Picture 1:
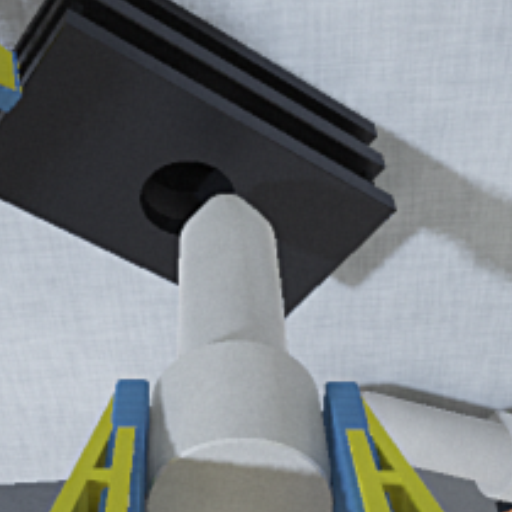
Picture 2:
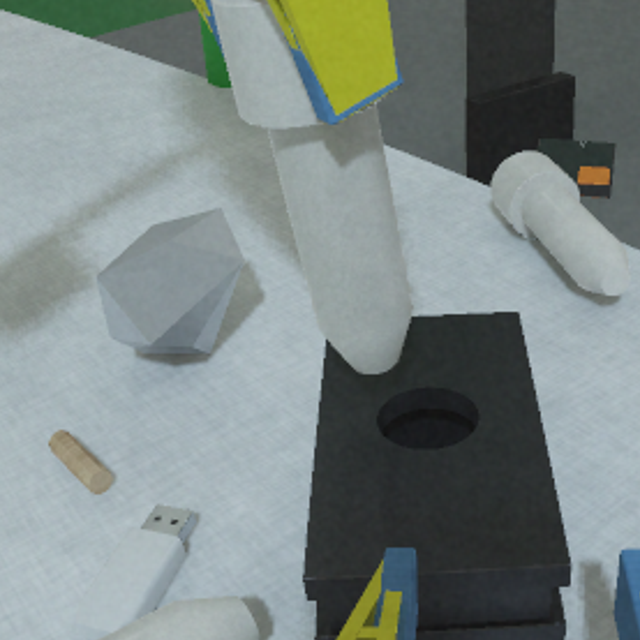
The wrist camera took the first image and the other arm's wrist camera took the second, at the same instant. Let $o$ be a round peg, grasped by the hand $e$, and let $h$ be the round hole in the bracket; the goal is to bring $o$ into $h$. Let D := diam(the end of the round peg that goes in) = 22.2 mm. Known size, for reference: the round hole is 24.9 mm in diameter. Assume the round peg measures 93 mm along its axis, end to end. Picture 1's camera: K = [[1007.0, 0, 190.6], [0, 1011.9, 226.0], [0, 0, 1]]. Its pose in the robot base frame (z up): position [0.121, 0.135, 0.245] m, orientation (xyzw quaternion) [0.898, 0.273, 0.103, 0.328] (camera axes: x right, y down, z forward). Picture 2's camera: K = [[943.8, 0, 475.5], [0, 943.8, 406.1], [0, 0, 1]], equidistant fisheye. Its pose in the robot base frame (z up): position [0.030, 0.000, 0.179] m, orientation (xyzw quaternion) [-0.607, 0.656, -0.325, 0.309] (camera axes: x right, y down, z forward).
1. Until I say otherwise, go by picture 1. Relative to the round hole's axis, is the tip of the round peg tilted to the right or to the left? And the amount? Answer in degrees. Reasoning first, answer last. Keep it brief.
Tip at (226, 214)
50 mm back along its center line: (232, 345)
If it were straight, that would be at (234, 370)
The difference has a component of 1.6 px to the left
At about 4.93 px/mm, that's 1.6 / 4.93 = 0.3 mm
Its back end leans asin(0.3 / 50) = 0° that way
Final answer: 0°

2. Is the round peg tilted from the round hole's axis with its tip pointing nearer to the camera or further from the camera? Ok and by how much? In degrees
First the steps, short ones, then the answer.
Tip at (226, 214)
50 mm back along its center line: (232, 345)
If it were straight, that would be at (234, 370)
The difference has a component of 22.9 px nearer to the camera
At about 3.36 px/mm, that's 22.9 / 3.36 = 6.8 mm
Its back end leans asin(6.8 / 50) = 8° that way, so its tip points further from the camera
Final answer: Further, 8°

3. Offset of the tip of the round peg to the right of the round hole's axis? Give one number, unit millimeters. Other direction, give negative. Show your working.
Tip at (226, 214), round hole at (187, 199)
Gap along the axis ≈ 15.5 mm
Pushed straight in, it lands at (224, 175)
Its miss has a component of 36.9 px to the right
Scale that way ≈ 3.89 px/mm
Offset = 36.9 / 3.89 = 9.5 mm
Final answer: +9.5

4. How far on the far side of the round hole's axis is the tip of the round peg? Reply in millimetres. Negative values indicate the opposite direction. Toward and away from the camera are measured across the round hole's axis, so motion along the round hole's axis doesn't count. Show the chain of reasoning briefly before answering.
Picture 1: tip at (226, 214), round hole at (187, 199)
Picture 2: tip at (375, 358), round hole at (427, 417)
Let g be the gap along the axis, d the offset away from picture 1's camera, and s the offset to the right in picture 1
s ≈ 9.5 mm
In picture 1 it looks 3.6 mm out along the axis: 0.63 g + 0.78 d - 0.02 s = 3.6
In picture 2 it looks -11.7 mm across the axis (right is positive): 0.81 d - 0.58 s = -11.7
Solving: g = 15.5 mm, d = -7.6 mm
Final answer: -7.6

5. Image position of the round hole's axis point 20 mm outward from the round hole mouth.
(188, 250)

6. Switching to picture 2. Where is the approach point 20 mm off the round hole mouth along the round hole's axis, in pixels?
(424, 348)

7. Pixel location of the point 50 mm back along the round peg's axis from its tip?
(333, 171)

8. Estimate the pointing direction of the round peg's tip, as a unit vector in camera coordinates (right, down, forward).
[0.11, 0.74, 0.67]

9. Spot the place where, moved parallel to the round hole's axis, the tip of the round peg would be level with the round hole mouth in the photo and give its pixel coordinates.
(379, 411)
